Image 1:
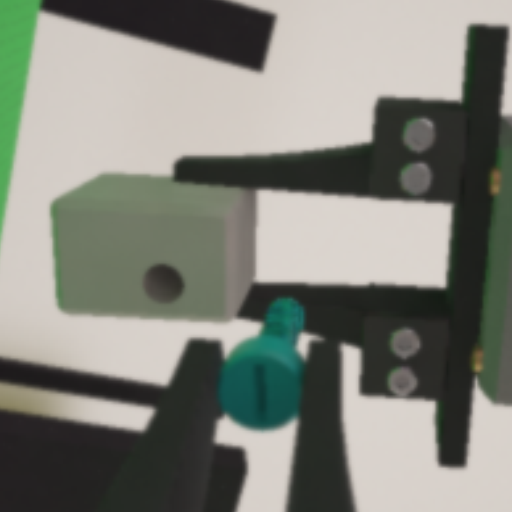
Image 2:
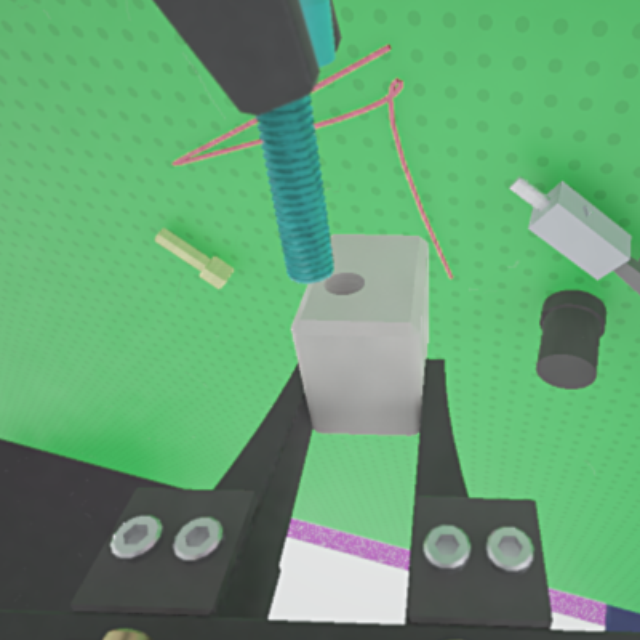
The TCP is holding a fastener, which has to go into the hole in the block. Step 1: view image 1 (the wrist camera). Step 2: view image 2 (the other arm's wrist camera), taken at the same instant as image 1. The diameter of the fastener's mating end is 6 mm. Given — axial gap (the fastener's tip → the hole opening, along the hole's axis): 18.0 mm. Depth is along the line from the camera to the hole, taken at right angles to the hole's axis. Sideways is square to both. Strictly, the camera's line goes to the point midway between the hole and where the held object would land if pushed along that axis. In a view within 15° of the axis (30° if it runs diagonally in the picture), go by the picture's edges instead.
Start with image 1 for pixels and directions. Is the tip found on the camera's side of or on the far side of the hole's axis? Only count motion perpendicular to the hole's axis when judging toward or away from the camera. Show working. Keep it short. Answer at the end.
Image 1: tip at (285, 315), hole at (163, 284)
Image 2: tip at (311, 271), hole at (344, 283)
Let g be the gap along the axis, d the offset away from image 1's camera, and s the offset to the right in image 1
s ≈ 20.2 mm
In image 1 it looks -8.1 mm out along the axis: 0.38 g + 0.91 d - 0.16 s = -8.1
In image 2 it looks 1.9 mm out along the axis: 0.83 g + 0.37 d - 0.41 s = 1.9
Solving: g = 18.0 mm, d = -12.9 mm
Answer: Camera's side

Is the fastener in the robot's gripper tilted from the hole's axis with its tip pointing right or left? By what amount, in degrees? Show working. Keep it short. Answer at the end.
Tip at (285, 315)
20 mm back along its center line: (269, 364)
If it were straight, that would be at (269, 364)
The difference has a component of 0.0 px right
At about 7.38 px/mm, that's 0.0 / 7.38 = 0.0 mm
Its rear end leans asin(0.0 / 20) = 0° that way
Answer: 0 deg

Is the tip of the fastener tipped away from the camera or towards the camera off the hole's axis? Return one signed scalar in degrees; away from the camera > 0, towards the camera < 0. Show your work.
Tip at (285, 315)
20 mm back along its center line: (269, 364)
If it were straight, that would be at (269, 364)
The difference has a component of 0.0 px towards the camera
At about 6.86 px/mm, that's 0.0 / 6.86 = 0.0 mm
Its rear end leans asin(0.0 / 20) = 0° that way
Answer: 0

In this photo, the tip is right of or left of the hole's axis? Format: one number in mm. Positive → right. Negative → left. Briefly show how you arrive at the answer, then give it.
Tip at (285, 315), hole at (163, 284)
Gap along the axis ≈ 18.0 mm
Pushed straight in, it lands at (297, 282)
Its miss has a component of 114.2 px right
Scale that way ≈ 5.65 px/mm
Offset = 114.2 / 5.65 = 20.2 mm
Answer: 20.2
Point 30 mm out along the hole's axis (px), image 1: (112, 345)
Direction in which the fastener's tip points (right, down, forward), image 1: [0.03, -0.30, 0.95]
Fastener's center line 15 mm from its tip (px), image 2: (291, 152)
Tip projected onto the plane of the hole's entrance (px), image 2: (329, 375)
